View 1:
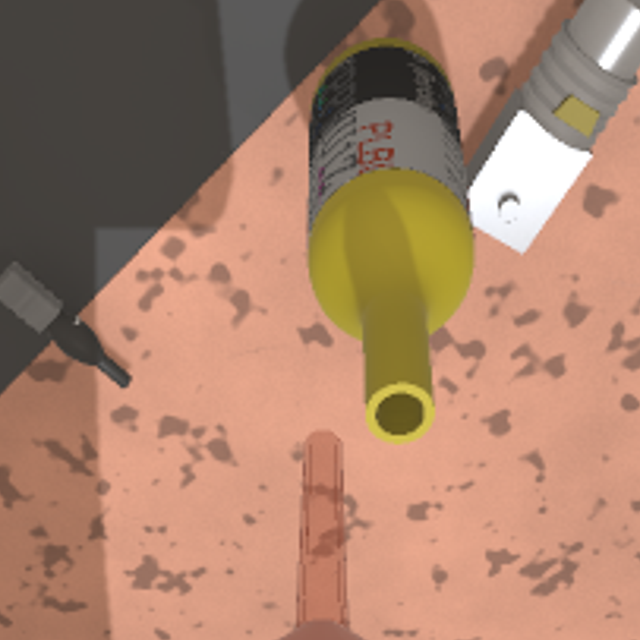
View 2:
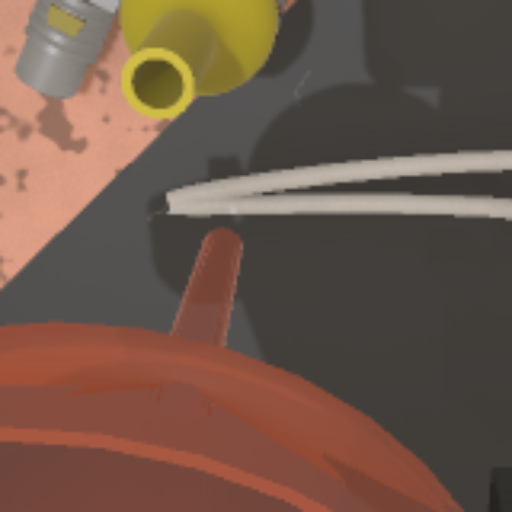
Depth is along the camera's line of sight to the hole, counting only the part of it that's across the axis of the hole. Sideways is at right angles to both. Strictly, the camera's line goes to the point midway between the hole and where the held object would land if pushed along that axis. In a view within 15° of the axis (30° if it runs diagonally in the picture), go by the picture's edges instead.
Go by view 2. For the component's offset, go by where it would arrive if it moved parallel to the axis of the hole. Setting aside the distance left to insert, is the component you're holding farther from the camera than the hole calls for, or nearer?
Farther

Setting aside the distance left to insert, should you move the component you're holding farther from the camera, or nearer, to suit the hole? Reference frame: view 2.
Nearer

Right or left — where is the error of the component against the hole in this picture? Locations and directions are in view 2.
Right
